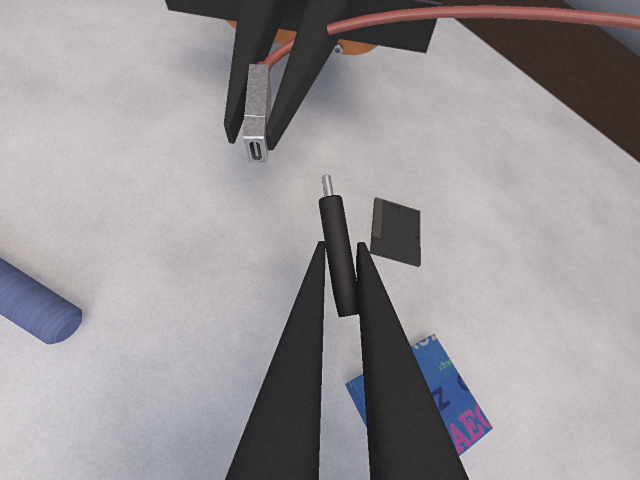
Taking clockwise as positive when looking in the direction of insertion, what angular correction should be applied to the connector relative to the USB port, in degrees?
5°
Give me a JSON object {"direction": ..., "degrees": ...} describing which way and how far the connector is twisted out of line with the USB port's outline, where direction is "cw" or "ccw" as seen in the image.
{"direction": "ccw", "degrees": 5}
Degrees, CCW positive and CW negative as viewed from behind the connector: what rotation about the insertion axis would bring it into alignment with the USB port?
-5°
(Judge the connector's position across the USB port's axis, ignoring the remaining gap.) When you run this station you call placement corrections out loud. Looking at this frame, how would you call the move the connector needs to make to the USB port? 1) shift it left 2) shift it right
1
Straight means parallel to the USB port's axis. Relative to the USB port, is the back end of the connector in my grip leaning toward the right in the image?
Yes
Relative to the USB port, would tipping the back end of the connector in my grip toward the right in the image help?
No
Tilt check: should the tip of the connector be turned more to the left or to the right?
right
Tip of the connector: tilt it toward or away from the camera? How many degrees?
Away, 13°
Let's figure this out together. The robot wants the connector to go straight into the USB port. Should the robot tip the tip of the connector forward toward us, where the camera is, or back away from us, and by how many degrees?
Back away from us, 13 degrees.
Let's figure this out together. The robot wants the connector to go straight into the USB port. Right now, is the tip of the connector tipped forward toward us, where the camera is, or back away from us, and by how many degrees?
Forward toward us, 13 degrees.
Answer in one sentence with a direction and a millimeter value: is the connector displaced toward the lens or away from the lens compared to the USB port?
It is displaced 4.2 mm toward the lens.
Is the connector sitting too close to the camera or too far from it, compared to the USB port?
Too close
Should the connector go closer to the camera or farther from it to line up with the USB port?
Farther
